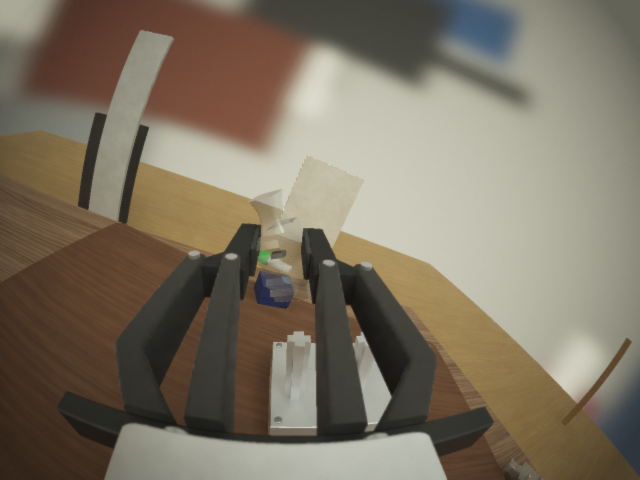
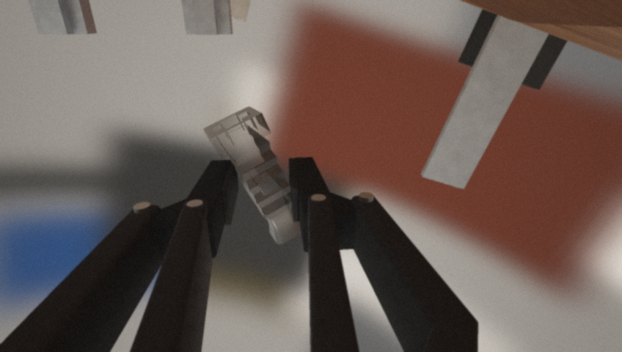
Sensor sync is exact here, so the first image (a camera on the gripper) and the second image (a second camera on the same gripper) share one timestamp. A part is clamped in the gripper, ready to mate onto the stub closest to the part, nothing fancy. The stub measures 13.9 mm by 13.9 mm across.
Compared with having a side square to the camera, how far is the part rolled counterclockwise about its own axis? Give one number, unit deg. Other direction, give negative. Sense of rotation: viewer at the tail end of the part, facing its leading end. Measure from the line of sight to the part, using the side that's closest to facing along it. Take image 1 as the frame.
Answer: -26

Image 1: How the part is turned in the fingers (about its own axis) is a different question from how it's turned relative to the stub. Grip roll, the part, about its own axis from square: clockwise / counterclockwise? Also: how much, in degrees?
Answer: clockwise, 19°

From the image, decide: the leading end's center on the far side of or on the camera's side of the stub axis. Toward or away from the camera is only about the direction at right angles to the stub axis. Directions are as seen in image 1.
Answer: far side

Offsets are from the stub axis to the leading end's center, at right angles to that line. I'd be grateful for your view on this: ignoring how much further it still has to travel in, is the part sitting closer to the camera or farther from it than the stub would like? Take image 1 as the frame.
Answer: farther

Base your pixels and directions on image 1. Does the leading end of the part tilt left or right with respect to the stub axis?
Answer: right

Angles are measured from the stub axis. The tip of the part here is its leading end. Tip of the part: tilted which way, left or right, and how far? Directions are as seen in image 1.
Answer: 21° to the right

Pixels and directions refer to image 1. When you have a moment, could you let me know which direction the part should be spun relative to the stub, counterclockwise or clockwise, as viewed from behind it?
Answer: Counterclockwise

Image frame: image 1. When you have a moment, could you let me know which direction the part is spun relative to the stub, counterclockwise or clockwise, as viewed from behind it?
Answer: Clockwise
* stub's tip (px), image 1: (299, 338)
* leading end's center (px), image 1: (297, 290)
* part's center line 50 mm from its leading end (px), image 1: (268, 205)
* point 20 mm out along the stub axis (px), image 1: (301, 312)
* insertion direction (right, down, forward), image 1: [-0.11, 0.94, 0.33]
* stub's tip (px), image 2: (210, 34)
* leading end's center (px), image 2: (231, 121)
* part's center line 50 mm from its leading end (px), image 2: (282, 220)
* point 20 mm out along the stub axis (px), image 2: (217, 95)
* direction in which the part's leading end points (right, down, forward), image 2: [-0.35, -0.82, -0.45]
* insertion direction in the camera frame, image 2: [0.01, -0.91, -0.42]
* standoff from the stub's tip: 30.8 mm
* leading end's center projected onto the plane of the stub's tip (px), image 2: (222, 33)
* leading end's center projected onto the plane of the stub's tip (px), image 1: (293, 332)

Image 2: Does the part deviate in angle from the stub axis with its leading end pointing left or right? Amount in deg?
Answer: left, 21°
